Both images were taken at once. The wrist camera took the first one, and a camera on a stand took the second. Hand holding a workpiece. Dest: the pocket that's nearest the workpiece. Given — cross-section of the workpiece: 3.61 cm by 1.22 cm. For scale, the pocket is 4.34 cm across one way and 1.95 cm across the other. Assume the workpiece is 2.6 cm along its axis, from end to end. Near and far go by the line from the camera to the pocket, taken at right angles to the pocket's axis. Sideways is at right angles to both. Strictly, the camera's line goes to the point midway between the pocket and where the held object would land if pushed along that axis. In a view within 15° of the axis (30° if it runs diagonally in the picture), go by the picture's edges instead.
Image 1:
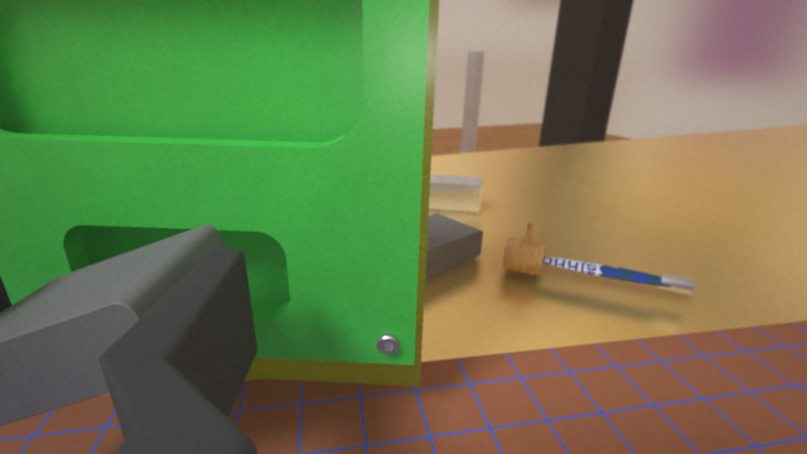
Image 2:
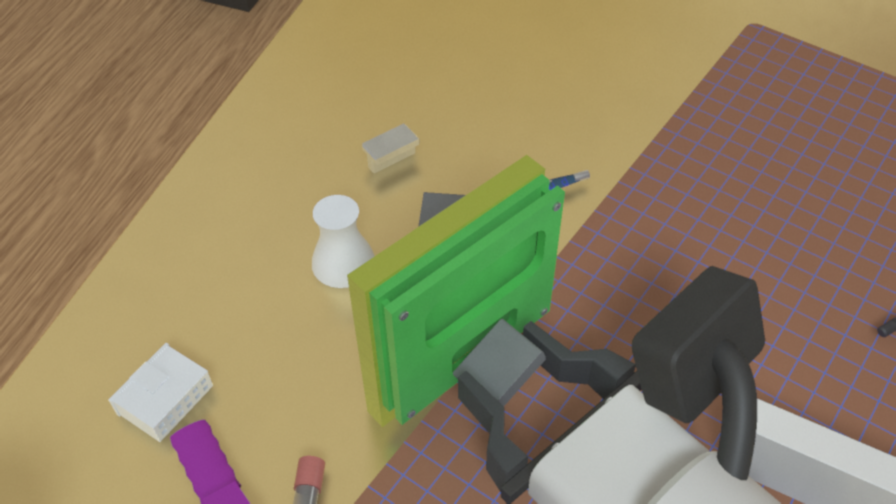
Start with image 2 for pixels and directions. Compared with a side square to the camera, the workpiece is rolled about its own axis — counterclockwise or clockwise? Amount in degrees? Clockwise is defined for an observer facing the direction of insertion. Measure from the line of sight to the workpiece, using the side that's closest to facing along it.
4° clockwise
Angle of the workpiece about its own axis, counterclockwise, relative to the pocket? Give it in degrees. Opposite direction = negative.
21
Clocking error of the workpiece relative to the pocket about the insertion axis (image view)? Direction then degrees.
CCW 21 deg
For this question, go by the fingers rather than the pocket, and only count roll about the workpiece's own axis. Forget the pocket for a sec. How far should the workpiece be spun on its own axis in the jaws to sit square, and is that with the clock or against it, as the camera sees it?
21 degrees with the clock
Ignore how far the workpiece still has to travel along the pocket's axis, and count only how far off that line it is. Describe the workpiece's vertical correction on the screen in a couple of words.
Move it up
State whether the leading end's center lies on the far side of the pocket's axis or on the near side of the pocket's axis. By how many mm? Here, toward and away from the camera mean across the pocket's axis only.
2 mm to the near side
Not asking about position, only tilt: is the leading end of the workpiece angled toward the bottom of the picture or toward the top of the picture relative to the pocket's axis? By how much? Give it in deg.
2° down
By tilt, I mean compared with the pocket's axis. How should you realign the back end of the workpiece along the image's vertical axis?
Tilt it down
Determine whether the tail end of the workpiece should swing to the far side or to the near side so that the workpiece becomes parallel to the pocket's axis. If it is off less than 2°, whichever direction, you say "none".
none
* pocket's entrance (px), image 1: (178, 274)
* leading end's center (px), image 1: (146, 278)
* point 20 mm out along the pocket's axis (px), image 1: (108, 336)
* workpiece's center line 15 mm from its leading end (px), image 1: (92, 324)
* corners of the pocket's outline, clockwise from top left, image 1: (56, 224), (283, 232), (292, 320), (83, 311)
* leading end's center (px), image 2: (480, 349)
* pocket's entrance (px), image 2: (485, 340)
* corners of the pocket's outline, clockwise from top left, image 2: (451, 354), (517, 304), (516, 327), (451, 376)
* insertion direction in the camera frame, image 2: [-0.66, -0.58, 0.47]
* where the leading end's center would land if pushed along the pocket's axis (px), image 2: (477, 346)
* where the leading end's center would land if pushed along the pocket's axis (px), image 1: (152, 273)
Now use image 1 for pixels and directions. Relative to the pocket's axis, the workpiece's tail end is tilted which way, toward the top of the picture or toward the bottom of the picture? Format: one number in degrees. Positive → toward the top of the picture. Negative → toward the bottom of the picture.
-1
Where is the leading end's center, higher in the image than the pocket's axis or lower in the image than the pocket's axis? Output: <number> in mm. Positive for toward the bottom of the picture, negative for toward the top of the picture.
-3
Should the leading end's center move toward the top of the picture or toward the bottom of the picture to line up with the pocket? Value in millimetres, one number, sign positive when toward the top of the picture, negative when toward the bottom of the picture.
-3
